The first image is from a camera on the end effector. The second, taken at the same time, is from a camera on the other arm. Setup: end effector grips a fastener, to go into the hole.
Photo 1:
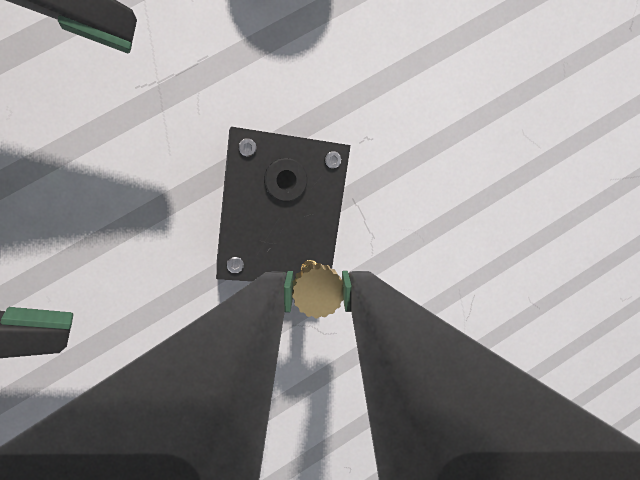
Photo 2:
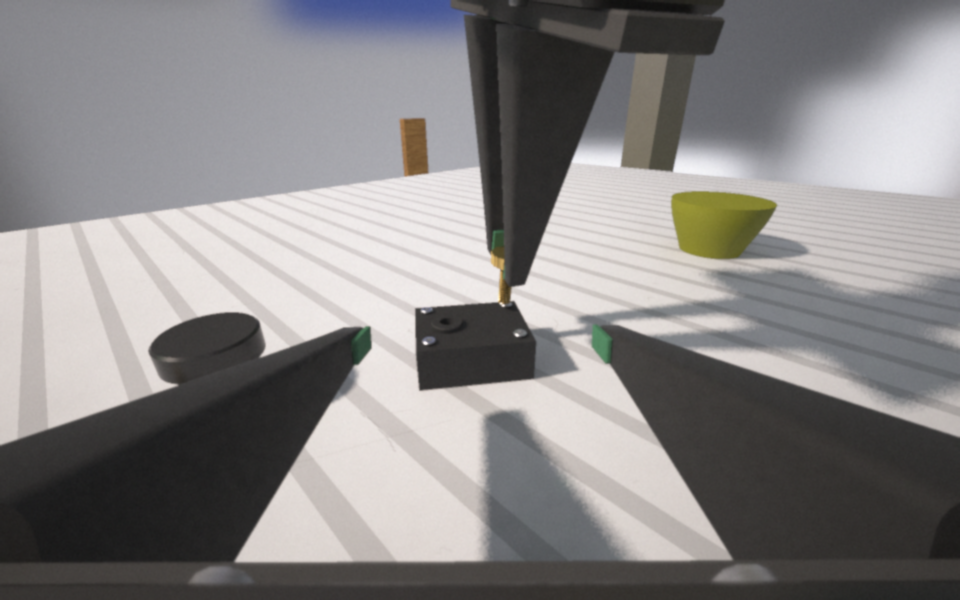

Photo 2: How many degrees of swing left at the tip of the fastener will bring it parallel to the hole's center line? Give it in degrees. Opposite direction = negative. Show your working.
Tip at (504, 301)
10 mm back along its center line: (505, 282)
If it were straight, that would be at (504, 281)
The difference has a component of 0.7 px right
At about 2.23 px/mm, that's 0.7 / 2.23 = 0.3 mm
Its rear end leans asin(0.3 / 10) = 2° that way, so its tip points left
Answer: -2
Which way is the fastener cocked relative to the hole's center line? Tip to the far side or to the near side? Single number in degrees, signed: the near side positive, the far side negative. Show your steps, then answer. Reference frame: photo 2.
Tip at (504, 301)
10 mm back along its center line: (505, 282)
If it were straight, that would be at (504, 281)
The difference has a component of 1.0 px to the near side
At about 0.89 px/mm, that's 1.0 / 0.89 = 1.1 mm
Its rear end leans asin(1.1 / 10) = 6° that way, so its tip points to the far side
Answer: -6
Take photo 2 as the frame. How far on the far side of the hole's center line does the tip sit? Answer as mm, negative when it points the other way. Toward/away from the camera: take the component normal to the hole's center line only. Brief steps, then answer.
Tip at (504, 301), hole at (447, 321)
Gap along the axis ≈ 2.0 mm
Pushed straight in, it lands at (504, 305)
Its miss has a component of 15.2 px to the far side
Scale that way ≈ 1.04 px/mm
Offset = 15.2 / 1.04 = 14.6 mm
Answer: 14.6
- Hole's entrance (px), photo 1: (286, 180)
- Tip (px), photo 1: (309, 268)
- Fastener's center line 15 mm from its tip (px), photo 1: (314, 282)
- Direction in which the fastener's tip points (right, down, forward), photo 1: [-0.11, -0.22, 0.97]
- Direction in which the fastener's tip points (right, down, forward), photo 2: [-0.03, 0.85, 0.53]
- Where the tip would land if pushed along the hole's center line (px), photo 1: (308, 266)
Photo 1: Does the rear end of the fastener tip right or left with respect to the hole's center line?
Left
